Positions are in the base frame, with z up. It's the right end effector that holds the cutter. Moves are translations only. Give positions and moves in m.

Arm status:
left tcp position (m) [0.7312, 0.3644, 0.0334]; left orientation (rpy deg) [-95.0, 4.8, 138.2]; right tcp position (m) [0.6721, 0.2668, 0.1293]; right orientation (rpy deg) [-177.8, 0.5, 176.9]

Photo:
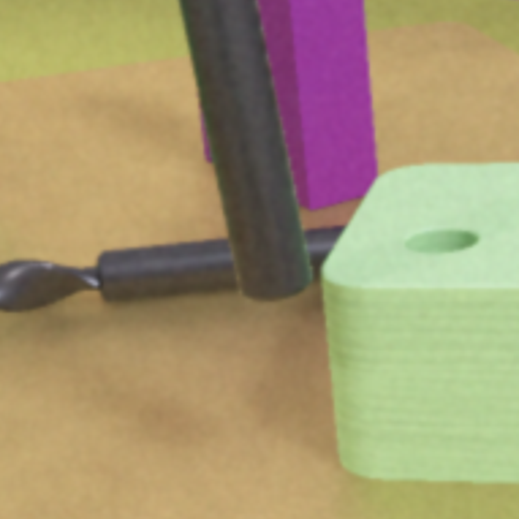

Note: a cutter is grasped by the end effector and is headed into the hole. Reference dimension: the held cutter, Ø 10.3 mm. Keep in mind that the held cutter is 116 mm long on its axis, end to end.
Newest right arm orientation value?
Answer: [-177.8, 0.5, 176.9]
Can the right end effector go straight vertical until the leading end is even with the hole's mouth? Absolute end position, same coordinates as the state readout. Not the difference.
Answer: [0.6721, 0.2668, 0.1283]
